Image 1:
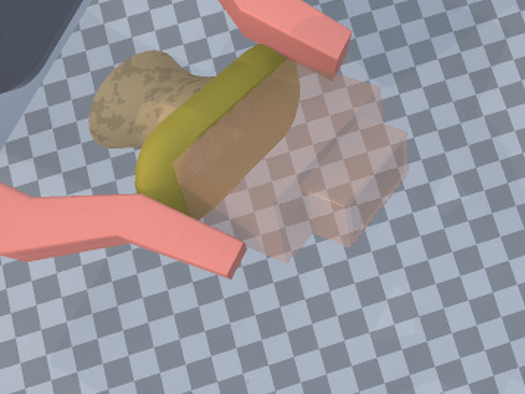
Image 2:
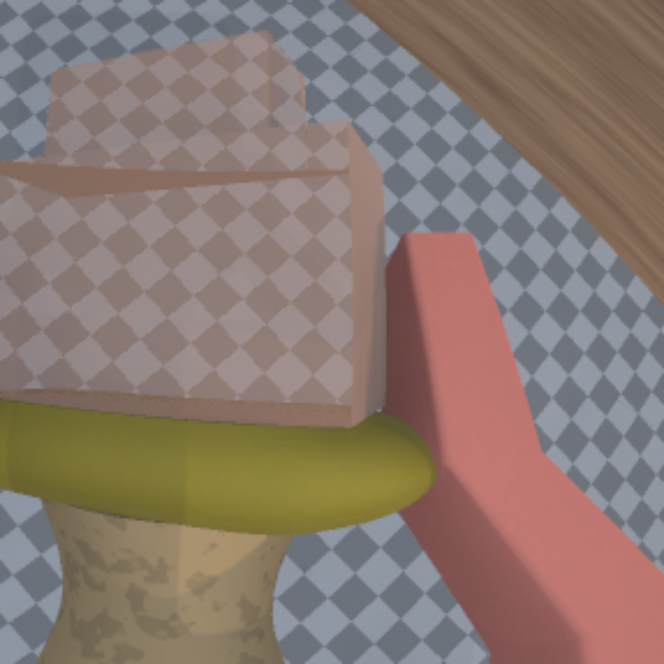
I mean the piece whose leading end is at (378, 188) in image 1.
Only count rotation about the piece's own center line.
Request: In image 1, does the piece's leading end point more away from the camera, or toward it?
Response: Toward
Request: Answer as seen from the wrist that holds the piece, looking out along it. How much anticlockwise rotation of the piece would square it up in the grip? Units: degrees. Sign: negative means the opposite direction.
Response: -27
